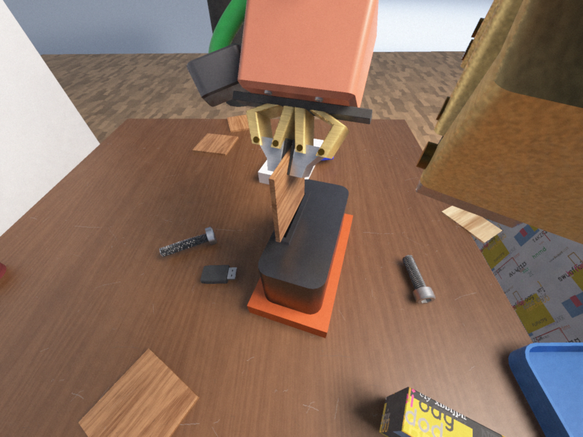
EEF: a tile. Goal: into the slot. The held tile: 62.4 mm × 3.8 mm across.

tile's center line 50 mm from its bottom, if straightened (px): x=289, y=171
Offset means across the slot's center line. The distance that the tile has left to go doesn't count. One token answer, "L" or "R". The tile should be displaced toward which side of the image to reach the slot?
R
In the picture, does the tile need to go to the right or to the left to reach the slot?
It needs to go to the right.
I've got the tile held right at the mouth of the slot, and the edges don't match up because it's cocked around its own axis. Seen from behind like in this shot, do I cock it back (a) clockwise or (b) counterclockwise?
b
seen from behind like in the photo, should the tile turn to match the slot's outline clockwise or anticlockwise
anticlockwise
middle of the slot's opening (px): x=294, y=212
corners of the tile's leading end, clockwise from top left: x=300, y=193, x=304, y=194, x=280, y=242, x=275, y=241
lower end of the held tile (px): x=291, y=216
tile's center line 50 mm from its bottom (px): x=289, y=171
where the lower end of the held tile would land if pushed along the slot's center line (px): x=291, y=224
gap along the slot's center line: 12 mm
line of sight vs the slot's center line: 43°
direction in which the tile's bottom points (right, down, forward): [0.02, 0.68, 0.74]
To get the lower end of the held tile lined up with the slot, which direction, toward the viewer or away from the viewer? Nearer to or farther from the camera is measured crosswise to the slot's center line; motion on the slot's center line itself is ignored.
away
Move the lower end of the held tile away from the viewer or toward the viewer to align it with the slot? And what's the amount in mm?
away, 15 mm
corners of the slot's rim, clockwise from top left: x=301, y=192, x=305, y=192, x=285, y=237, x=281, y=236
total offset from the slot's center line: 15 mm
